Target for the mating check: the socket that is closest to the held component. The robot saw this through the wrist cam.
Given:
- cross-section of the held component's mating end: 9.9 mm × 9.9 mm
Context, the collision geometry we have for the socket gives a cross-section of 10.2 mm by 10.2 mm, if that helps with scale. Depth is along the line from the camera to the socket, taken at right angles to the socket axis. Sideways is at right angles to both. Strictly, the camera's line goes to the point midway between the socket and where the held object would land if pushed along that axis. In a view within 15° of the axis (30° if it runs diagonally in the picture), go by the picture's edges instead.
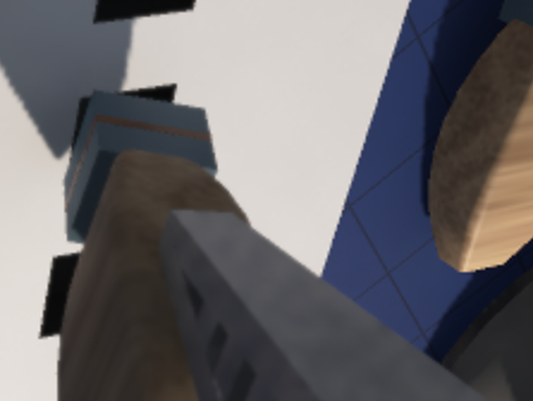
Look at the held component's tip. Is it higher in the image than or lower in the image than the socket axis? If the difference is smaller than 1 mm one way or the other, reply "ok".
ok

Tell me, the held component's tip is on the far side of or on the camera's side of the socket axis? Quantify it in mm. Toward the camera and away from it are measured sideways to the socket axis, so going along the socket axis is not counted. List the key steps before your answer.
Tip at [131, 142], socket at [119, 139]
Gap along the axis ≈ 3.4 mm
Pushed straight in, it lands at [111, 126]
Its miss has a component of 14.9 px towards the camera
Scale that way ≈ 7.79 px/mm
Offset = 14.9 / 7.79 = 1.9 mm
Answer: Camera's side, 1.9 mm

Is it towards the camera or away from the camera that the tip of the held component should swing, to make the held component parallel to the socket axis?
Towards

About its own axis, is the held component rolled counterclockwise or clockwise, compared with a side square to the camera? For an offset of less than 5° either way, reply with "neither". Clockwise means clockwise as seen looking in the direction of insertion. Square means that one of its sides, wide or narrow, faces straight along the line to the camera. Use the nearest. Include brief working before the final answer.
Across its tip, its midline runs from [80, 133] to [183, 151]
Square to the camera, that would run from [79, 150] to [185, 133]
So it's rolled about 23° clockwise
Answer: Clockwise
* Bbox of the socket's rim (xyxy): [63, 83, 177, 194]
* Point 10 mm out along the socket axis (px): [179, 189]
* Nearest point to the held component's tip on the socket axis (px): [139, 155]
